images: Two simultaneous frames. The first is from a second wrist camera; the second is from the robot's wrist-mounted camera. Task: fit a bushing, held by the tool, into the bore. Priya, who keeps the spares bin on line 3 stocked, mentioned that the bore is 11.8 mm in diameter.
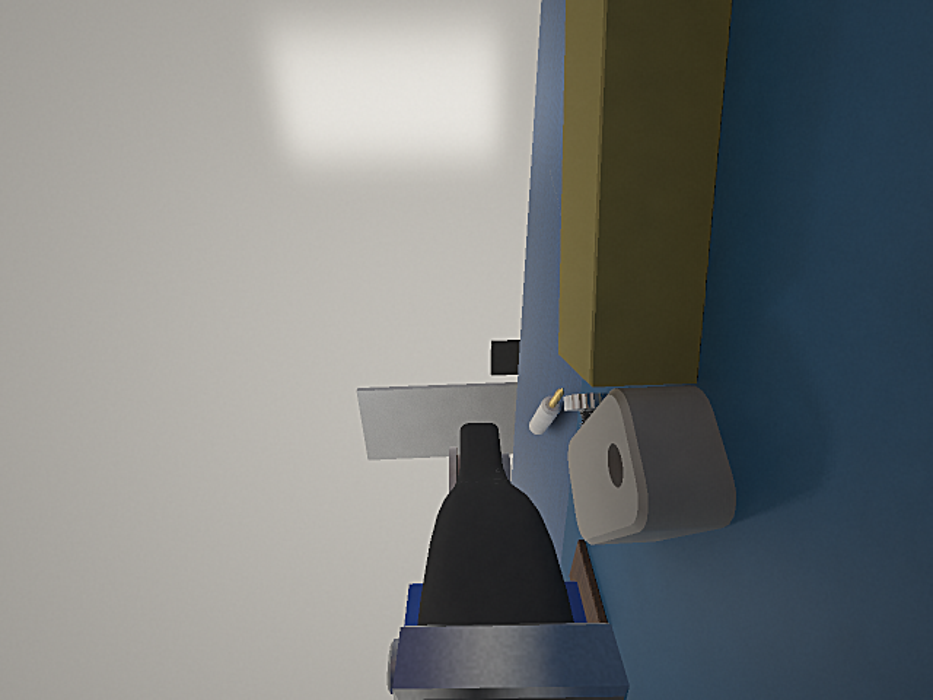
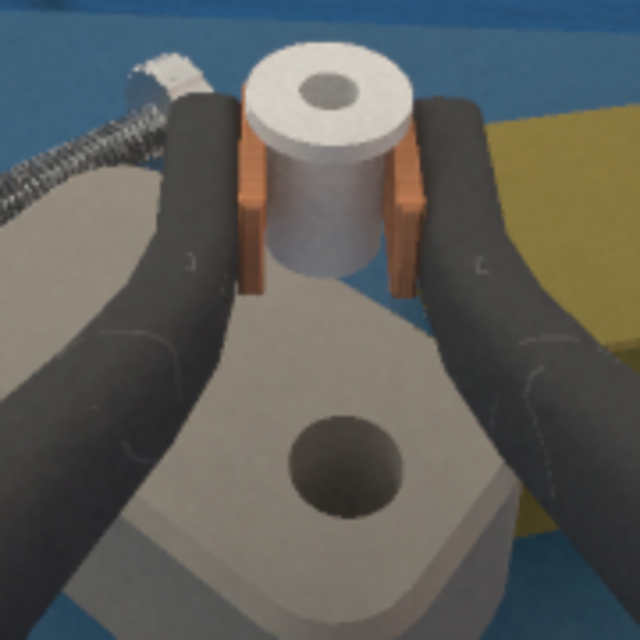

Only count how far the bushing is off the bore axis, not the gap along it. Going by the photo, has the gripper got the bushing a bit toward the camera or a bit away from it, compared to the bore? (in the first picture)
A bit away from the camera, 4.5 mm.
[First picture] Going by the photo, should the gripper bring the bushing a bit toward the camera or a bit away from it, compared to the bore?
A bit toward the camera, 4.5 mm.
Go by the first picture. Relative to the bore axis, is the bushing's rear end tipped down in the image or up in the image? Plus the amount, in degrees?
1.6° up
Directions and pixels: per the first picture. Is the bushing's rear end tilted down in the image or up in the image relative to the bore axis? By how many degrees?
1.6° up
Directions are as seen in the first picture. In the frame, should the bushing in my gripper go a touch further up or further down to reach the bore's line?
up
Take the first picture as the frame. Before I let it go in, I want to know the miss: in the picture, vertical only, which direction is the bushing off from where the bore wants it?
Down
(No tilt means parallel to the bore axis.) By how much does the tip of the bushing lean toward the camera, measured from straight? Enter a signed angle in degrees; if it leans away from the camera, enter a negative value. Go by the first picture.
2.1°
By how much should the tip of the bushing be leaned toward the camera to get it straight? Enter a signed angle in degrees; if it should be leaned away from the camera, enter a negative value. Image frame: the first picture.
-2.1°
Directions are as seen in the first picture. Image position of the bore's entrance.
[615, 465]
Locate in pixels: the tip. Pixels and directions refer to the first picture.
[509, 473]
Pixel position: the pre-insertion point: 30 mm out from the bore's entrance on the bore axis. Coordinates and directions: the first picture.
[506, 470]
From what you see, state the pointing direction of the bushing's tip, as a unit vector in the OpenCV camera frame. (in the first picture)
[1.00, -0.02, 0.00]
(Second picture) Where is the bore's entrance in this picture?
[346, 465]
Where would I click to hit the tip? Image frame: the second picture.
[322, 235]
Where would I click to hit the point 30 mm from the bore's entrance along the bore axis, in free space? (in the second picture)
[361, 249]
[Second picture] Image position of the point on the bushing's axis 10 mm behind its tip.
[326, 150]
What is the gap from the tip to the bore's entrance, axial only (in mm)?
28.6
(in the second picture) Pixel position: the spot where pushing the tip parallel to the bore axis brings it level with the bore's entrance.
[310, 439]
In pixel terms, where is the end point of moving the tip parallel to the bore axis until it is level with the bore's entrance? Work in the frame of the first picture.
[609, 468]
